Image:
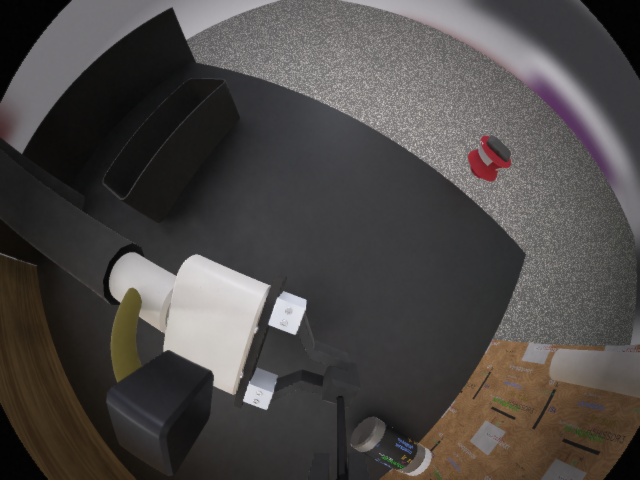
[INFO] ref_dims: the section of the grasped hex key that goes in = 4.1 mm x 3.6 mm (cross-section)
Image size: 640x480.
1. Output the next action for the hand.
It's lined up and straight, so slide it straight in.
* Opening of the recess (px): (340, 399)
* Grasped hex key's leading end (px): (340, 400)
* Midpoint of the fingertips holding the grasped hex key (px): (338, 464)
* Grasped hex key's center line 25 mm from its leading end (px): (341, 428)
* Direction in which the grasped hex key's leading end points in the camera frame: [0.04, 0.03, 1.00]
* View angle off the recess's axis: 35°
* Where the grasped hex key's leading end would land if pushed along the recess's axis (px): (340, 398)
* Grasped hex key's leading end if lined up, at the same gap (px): (340, 400)
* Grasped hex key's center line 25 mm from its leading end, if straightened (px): (341, 428)
